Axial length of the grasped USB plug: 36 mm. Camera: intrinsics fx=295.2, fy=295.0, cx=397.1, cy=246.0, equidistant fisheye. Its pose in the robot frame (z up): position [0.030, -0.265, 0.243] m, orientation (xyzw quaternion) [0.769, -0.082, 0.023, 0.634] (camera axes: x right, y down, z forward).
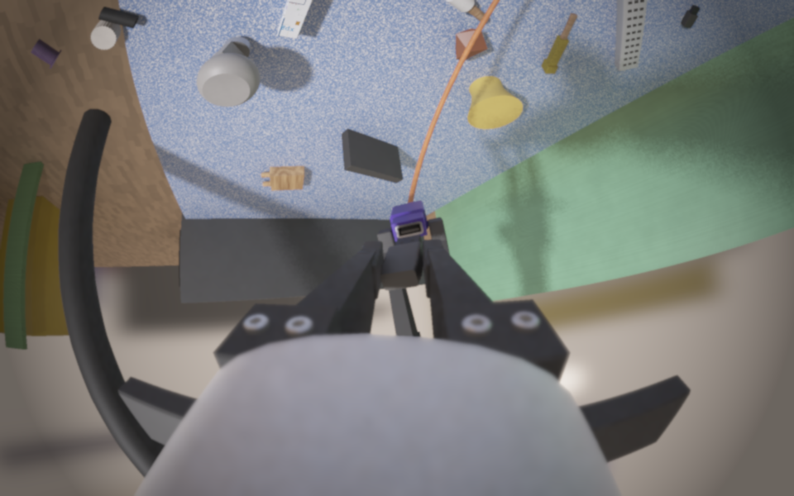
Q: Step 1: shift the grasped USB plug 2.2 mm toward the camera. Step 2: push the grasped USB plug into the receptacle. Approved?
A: Not yet. Tilt the grasped USB plug's back end 7° right and 8° toward the camera, pivoting on its tip. Then make that move, and guide it straight in.
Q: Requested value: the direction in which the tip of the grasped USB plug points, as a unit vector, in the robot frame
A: [0.16, -0.78, -0.60]
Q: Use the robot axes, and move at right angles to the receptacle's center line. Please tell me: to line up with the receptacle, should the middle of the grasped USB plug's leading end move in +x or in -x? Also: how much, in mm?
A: 0.3 mm +x
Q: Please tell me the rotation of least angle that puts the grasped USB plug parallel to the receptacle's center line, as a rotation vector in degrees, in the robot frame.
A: [-7, 4, -7]
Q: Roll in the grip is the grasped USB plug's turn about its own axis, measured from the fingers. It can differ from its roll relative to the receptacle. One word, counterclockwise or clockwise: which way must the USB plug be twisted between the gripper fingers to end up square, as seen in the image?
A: clockwise
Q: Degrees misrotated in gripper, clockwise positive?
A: -13°
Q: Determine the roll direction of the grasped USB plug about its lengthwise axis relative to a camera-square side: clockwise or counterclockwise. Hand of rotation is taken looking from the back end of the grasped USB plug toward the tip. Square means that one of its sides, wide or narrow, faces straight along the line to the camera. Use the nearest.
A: counterclockwise
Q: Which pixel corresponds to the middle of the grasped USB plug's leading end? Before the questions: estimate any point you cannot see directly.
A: [409, 240]
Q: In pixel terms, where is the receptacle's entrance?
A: [409, 229]
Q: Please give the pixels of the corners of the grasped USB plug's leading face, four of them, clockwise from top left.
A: [397, 238], [420, 234], [422, 241], [399, 246]
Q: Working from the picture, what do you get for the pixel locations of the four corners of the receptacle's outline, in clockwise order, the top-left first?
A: [397, 228], [419, 223], [421, 231], [399, 236]
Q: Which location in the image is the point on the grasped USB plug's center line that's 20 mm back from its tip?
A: [404, 260]
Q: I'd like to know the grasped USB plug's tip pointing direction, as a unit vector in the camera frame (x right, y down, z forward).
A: [0.15, -0.47, 0.87]
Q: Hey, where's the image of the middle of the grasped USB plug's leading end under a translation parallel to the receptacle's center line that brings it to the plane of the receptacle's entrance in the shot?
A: [409, 233]
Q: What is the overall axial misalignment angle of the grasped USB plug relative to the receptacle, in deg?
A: 11
